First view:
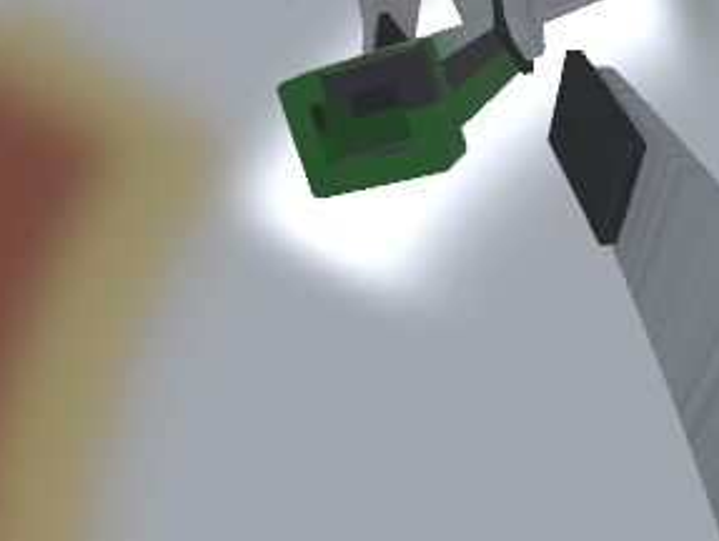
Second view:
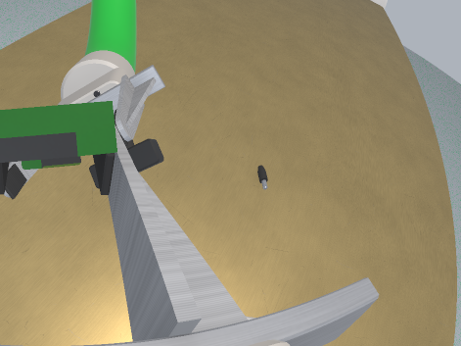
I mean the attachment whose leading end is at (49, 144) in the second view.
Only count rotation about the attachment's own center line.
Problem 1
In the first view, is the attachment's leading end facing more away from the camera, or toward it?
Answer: Toward
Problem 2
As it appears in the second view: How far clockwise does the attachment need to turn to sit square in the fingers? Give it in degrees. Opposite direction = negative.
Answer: +5
